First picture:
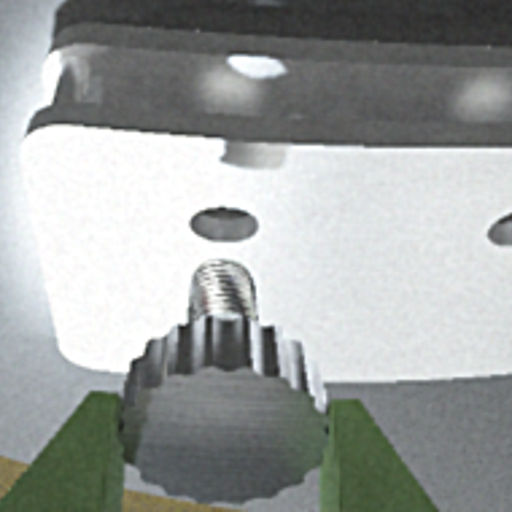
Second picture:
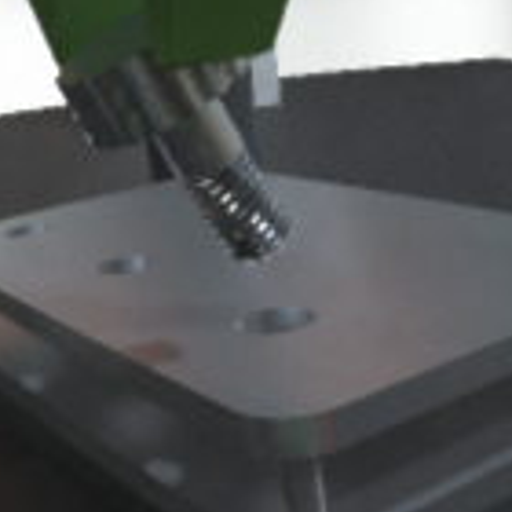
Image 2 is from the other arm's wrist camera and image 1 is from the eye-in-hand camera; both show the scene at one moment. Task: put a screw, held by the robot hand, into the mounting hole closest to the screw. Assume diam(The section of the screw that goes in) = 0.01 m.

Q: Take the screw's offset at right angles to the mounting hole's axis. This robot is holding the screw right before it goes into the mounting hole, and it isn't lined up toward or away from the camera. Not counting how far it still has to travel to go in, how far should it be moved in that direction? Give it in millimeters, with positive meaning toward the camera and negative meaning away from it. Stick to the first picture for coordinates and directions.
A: -1.0 mm
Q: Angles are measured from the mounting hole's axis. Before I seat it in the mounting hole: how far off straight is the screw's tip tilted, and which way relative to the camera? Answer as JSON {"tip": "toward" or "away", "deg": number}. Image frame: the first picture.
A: {"tip": "away", "deg": 26}
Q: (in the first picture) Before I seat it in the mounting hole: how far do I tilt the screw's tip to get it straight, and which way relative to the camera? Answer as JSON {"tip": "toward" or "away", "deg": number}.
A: {"tip": "toward", "deg": 26}
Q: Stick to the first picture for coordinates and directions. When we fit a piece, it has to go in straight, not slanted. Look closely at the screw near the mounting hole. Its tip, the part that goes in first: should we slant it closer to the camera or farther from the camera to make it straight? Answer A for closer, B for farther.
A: A
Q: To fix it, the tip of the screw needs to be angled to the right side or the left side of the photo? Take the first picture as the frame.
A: It needs to be angled to the right side.
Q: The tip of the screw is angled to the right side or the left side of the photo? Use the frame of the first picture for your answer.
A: It is angled to the left side.
